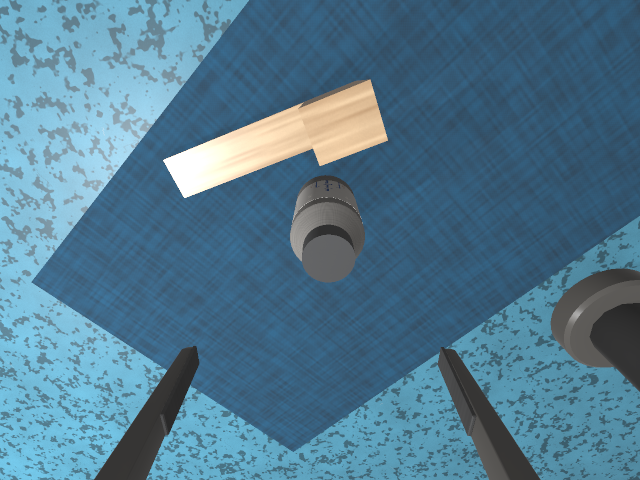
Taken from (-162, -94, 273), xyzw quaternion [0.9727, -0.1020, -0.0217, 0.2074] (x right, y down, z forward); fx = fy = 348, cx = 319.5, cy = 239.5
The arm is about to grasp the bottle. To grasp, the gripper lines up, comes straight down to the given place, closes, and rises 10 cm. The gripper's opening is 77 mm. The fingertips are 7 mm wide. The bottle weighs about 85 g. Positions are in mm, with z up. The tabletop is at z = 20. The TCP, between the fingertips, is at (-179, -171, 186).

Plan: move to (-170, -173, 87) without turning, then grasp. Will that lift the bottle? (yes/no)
yes

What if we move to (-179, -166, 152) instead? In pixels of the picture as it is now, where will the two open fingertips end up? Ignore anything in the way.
(220, 284) and (411, 285)

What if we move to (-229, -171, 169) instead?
(85, 344) and (290, 345)

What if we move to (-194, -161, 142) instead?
(190, 268) and (369, 269)

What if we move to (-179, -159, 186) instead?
(184, 324) and (436, 325)
